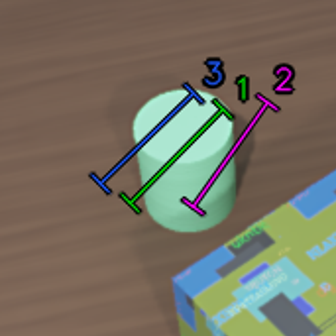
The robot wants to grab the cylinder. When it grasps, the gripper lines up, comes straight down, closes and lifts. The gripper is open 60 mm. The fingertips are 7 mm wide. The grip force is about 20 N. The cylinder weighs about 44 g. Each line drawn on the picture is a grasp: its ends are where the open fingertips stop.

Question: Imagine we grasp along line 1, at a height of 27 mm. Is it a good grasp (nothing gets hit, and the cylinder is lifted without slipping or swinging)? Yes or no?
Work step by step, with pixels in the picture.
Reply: Open fingertips: (130, 203) and (222, 109)
Way in: clear.
The fingers overlap it by 17 mm from their tips.
Width at the pads: 37 mm
Once gripped, the pads press on it head-on.
Weight: about 44 g
Center of mass: (186, 162), 2 mm horizontally from the middle of where it's gripped
The pads can hold that.
Answer: Yes
